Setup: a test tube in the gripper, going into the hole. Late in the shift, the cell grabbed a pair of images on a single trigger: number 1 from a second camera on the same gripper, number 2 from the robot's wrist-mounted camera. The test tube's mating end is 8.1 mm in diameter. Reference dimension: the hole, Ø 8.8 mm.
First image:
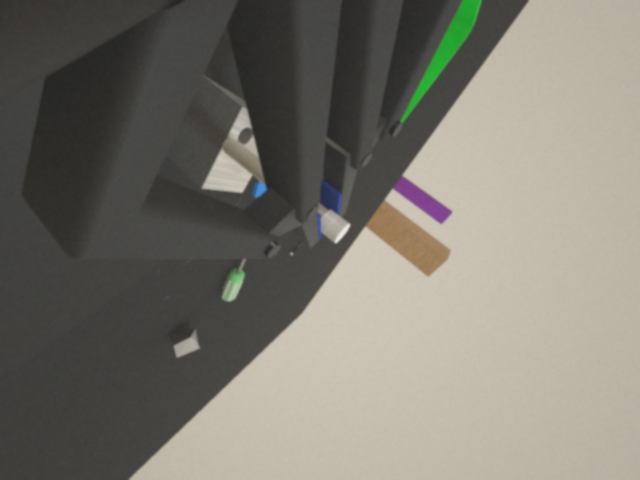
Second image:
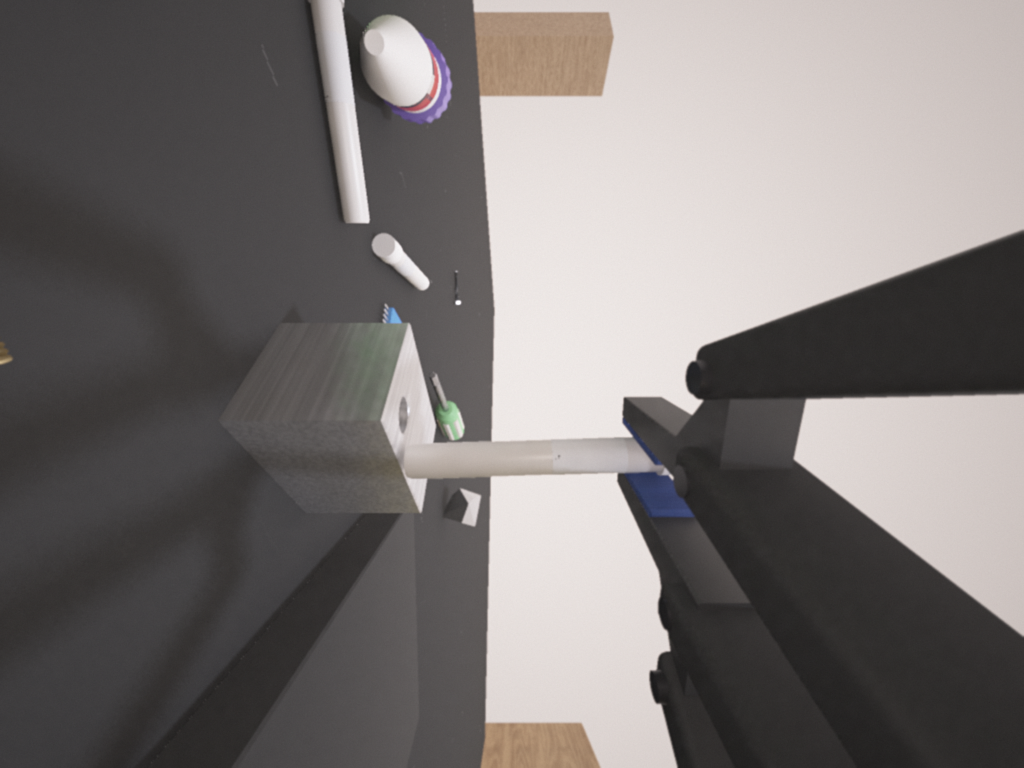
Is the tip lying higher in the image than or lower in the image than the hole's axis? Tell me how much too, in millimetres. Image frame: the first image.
lower, 8.4 mm
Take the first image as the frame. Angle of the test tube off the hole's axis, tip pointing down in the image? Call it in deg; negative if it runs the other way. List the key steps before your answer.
Tip at [228, 145]
50 mm back along its center line: [309, 208]
If it were straight, that would be at [306, 211]
The difference has a component of 4.1 px up in the image
At about 2.38 px/mm, that's 4.1 / 2.38 = 1.7 mm
Its back end leans asin(1.7 / 50) = 2° that way, so its tip points down in the image
Final answer: 2
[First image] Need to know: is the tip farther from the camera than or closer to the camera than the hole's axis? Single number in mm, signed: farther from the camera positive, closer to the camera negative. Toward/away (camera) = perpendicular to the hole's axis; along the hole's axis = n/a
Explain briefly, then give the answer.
The first image: tip at [228, 145], hole at [245, 136]
The second image: tip at [408, 461], hole at [404, 414]
Let g be the gap along the axis, d the offset away from the first image's camera, and s the offset downward in the first image
s ≈ 8.4 mm
In the first image it looks -3.6 mm out along the axis: 0.78 g + 0.63 d - 0.02 s = -3.6
In the second image it looks 10.8 mm across the axis (down is positive): -0.63 d + 0.78 s = 10.8
Solving: g = 1.0 mm, d = -6.7 mm
Final answer: -6.7
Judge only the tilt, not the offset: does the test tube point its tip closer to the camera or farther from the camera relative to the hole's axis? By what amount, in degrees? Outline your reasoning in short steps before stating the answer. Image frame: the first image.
If it were straight, the test tube would be seen about 49° from end-on
It's seen about 50° from end-on
Its back end leans 50 - 49 = 1° farther from the camera, so its tip points closer to the camera
Final answer: closer, 1 deg
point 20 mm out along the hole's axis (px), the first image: [274, 159]
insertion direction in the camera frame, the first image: [-0.74, -0.64, 0.23]
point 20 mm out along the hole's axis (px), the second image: [489, 414]
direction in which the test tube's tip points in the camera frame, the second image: [-1.00, 0.03, 0.01]
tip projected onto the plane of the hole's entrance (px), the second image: [403, 461]
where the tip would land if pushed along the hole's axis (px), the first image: [227, 143]
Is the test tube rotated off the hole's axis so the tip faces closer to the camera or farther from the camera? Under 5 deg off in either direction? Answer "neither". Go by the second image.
neither
